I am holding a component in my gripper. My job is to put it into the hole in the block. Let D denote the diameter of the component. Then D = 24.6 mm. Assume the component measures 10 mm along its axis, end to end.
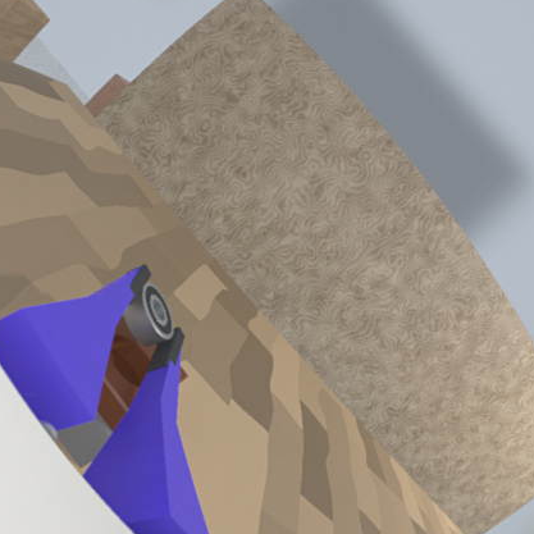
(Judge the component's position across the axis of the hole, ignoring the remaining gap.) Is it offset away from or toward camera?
Away
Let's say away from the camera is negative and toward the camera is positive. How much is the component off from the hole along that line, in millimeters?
-10 mm
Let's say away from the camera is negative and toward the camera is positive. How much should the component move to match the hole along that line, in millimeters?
+10 mm
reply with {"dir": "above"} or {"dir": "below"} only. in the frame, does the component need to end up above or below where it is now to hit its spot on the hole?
{"dir": "below"}
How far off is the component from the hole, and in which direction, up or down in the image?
11 mm up
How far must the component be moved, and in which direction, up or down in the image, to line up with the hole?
11 mm down
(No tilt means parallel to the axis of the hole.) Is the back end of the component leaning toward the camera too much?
No
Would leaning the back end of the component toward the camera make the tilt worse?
No
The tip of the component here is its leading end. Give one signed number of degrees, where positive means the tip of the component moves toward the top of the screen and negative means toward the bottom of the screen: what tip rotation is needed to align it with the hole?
-17.0
